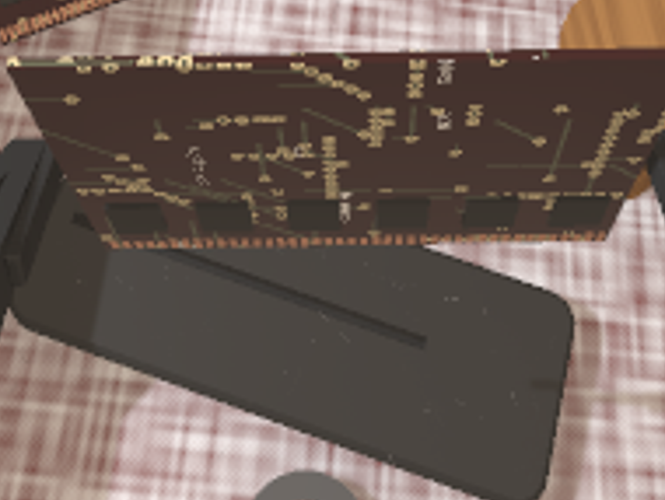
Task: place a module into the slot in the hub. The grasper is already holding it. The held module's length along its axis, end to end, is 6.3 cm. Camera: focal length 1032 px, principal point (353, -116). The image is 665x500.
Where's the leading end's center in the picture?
(355, 240)
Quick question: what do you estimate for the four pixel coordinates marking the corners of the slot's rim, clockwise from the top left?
(79, 212), (424, 336), (421, 349), (73, 224)
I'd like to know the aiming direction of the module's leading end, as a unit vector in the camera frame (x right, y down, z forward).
[0.01, 0.63, 0.78]
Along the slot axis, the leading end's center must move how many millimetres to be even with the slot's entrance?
Can't tell exactly when looking along the axis: roughly 59 to 85 mm. A look from the side would settle it.
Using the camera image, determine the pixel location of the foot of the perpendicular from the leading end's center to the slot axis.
(252, 188)
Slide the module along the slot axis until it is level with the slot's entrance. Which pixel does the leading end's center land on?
(324, 320)
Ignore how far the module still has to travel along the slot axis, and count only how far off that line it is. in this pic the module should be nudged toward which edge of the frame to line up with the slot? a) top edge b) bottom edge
a
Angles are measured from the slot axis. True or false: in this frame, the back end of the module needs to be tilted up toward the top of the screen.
False
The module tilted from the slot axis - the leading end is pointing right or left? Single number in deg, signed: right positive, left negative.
6
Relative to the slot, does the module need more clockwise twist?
Yes.
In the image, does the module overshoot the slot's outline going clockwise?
No.
